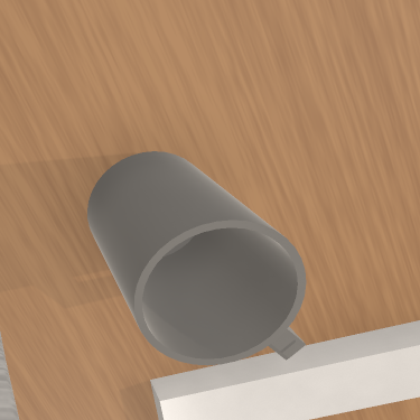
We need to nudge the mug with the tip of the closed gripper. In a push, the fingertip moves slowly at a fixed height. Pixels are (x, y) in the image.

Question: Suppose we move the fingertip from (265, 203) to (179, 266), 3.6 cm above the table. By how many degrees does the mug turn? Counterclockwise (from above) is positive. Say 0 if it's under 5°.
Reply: -34
